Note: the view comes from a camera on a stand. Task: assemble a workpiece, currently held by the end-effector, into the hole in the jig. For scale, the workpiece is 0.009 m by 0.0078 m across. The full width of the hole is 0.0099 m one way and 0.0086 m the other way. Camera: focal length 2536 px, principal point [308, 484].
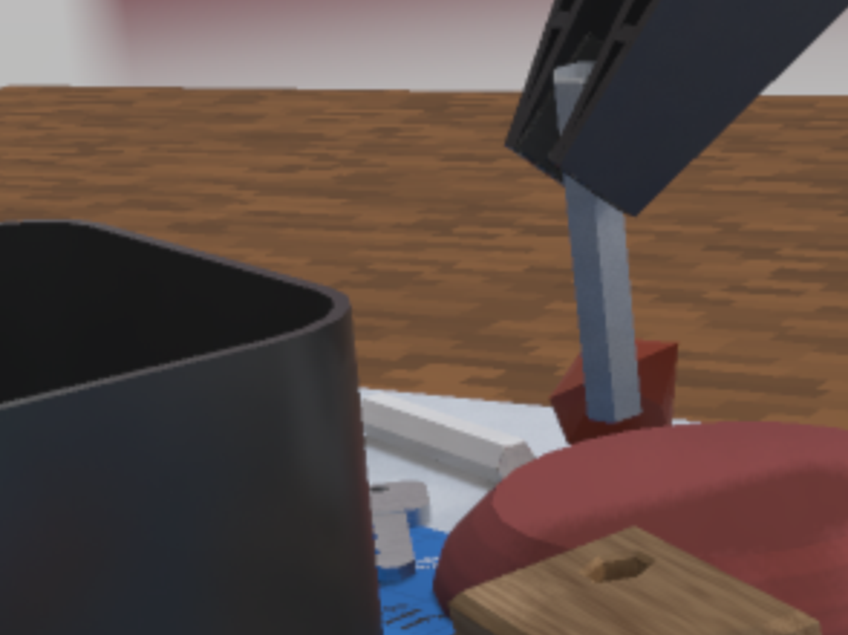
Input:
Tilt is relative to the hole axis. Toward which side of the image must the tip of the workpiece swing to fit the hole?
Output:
Right

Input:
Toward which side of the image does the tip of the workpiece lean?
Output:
Left

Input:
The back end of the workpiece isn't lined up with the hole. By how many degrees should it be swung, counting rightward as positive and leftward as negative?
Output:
-5°

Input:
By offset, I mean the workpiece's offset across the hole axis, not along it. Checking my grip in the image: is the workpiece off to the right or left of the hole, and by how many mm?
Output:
Right, 3.8 mm

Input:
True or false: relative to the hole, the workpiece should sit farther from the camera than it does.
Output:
False

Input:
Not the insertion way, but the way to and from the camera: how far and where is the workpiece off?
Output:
2.3 mm too far from the camera

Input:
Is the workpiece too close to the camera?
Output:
No.

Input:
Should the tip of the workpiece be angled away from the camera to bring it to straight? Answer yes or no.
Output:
no

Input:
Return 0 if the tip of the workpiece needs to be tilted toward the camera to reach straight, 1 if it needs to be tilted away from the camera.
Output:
0

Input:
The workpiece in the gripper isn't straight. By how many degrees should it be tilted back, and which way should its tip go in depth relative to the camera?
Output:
5°, tip toward the camera
